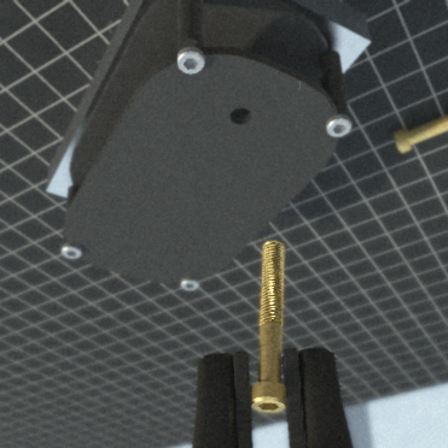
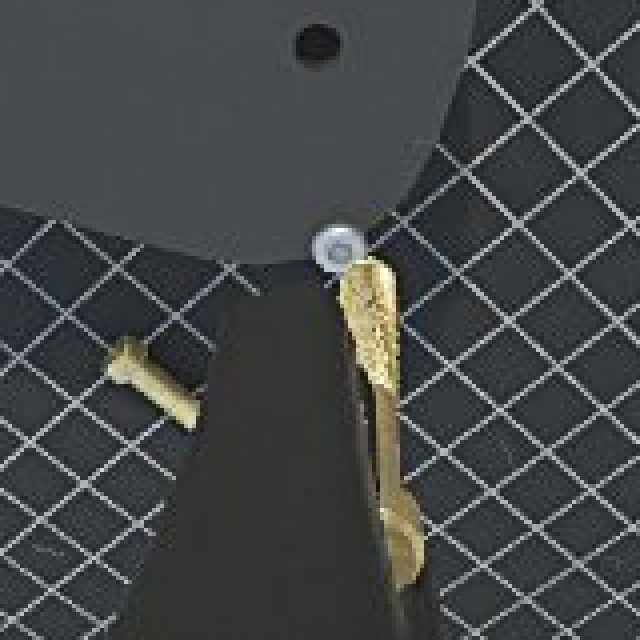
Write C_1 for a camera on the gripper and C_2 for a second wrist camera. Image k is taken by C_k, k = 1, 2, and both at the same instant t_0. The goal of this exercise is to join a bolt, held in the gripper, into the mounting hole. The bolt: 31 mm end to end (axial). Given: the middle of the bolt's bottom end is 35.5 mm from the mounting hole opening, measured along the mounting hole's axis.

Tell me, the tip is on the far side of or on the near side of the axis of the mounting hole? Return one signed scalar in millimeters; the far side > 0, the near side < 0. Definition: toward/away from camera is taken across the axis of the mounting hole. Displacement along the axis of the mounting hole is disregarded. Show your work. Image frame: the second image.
The second image: tip at (368, 282), mounting hole at (317, 47)
The first image: tip at (273, 246), mounting hole at (240, 116)
Let g be the gap along the axis, d the offset away from the second image's camera, and s the offset to the right in the second image
s ≈ 3.9 mm
In the second image it looks 16.2 mm out along the axis: 0.36 g + 0.93 d - 0.04 s = 16.2
In the first image it looks 22.8 mm out along the axis: 0.7 g + 0.2 d - 0.69 s = 22.8
Solving: g = 35.3 mm, d = 3.9 mm
So: 3.9
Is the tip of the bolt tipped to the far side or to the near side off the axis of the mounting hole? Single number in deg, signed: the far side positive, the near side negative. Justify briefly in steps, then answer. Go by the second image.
If it were straight, the bolt would be seen about 31° from end-on
It's seen about 26° from end-on
Its rear end leans 31 - 26 = 5° to the near side, so its tip points to the far side
So: 5
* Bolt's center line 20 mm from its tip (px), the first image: (270, 344)
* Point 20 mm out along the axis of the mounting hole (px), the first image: (244, 191)
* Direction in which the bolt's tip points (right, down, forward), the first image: [0.06, -0.89, 0.44]
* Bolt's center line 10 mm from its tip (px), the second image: (366, 352)
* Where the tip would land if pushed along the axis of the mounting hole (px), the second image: (360, 84)
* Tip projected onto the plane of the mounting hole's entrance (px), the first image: (262, 104)
